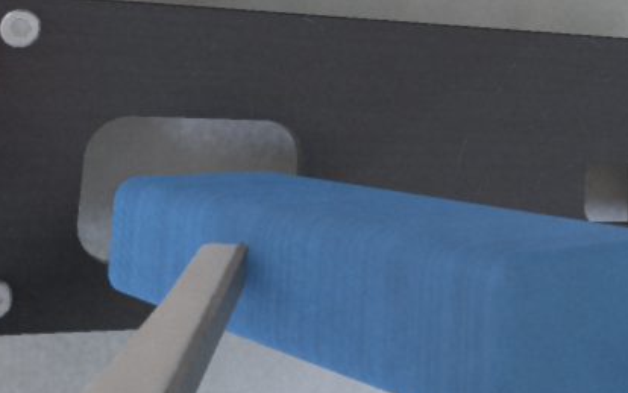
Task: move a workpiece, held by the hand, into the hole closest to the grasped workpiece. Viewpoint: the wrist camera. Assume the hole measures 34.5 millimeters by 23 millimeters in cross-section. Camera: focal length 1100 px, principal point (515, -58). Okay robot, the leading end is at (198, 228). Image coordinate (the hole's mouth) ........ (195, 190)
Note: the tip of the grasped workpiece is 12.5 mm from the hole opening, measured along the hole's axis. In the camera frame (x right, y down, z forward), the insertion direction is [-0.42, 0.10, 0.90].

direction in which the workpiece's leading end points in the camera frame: [-0.69, 0.07, 0.72]
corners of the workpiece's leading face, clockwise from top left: (118, 182), (277, 175), (271, 269), (110, 286)
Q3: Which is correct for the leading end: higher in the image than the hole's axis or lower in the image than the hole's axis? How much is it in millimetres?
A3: lower, 4 mm
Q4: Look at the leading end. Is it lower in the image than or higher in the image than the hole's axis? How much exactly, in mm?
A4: lower, 4 mm
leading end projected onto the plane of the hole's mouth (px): (185, 217)
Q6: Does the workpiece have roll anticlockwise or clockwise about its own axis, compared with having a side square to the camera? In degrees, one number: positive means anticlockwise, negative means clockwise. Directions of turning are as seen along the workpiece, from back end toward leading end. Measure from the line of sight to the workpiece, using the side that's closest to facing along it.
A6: 16
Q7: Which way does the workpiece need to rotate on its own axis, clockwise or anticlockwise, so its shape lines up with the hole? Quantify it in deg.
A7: clockwise, 1 degree
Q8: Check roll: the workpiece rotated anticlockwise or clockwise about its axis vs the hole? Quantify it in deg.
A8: anticlockwise, 1 degree
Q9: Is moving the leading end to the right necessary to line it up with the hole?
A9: yes
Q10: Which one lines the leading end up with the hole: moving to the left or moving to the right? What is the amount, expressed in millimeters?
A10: right, 1 mm
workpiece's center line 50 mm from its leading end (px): (403, 279)
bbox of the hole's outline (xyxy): [78, 116, 302, 265]
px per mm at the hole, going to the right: 6.4
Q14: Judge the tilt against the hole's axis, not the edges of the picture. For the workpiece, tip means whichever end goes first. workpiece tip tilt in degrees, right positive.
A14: -18
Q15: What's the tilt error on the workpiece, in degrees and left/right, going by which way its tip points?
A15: 18° left
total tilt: 18 degrees
